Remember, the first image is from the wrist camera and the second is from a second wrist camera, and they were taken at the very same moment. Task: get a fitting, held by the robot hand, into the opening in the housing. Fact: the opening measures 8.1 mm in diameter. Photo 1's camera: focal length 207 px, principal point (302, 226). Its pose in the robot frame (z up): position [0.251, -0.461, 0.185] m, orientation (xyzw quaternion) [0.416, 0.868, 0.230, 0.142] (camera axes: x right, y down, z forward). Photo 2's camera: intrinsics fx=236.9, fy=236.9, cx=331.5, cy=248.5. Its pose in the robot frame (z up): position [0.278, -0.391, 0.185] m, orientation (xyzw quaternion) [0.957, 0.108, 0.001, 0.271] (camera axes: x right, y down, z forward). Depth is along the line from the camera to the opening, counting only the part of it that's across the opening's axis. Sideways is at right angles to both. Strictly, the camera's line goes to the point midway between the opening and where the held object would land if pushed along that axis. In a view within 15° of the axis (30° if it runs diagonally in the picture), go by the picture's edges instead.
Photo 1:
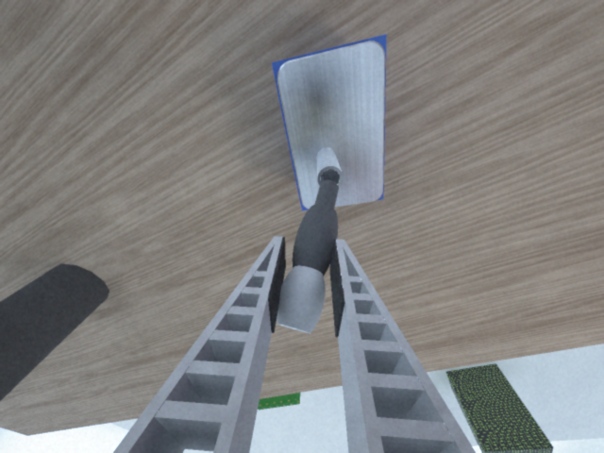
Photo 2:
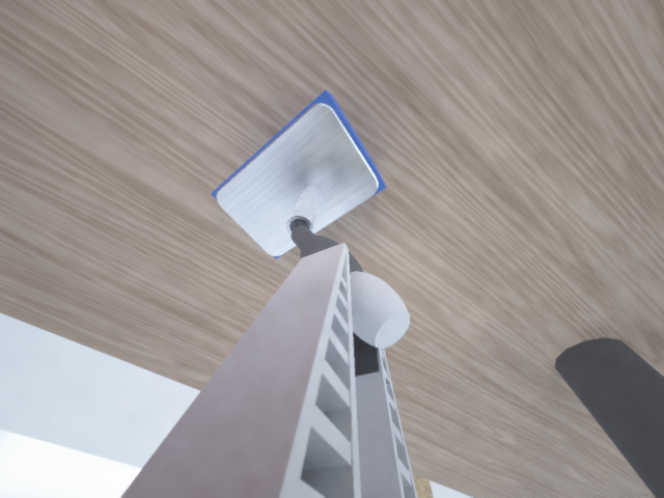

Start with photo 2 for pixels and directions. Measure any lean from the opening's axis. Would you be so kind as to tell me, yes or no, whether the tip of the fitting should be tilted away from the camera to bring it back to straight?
No
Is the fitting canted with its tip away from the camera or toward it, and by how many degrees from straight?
Tip away from the camera, 14.6°
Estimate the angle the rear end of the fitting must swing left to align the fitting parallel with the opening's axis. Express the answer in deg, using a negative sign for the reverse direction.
28.3
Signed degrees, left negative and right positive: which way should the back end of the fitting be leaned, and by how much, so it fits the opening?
-28.3°
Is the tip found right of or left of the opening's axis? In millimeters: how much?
1.2 mm right
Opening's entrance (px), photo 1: (330, 178)
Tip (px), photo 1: (329, 186)
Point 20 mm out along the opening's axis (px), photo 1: (333, 197)
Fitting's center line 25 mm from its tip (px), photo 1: (316, 239)
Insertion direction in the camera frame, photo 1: [0.06, -0.52, 0.85]
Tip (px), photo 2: (300, 234)
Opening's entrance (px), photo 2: (299, 228)
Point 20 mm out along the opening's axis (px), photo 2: (289, 253)
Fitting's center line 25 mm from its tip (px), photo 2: (330, 265)
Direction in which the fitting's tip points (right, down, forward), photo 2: [-0.47, -0.43, 0.77]
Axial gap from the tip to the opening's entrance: 5.8 mm
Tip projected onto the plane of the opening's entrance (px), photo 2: (302, 228)
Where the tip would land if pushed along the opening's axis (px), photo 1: (328, 181)
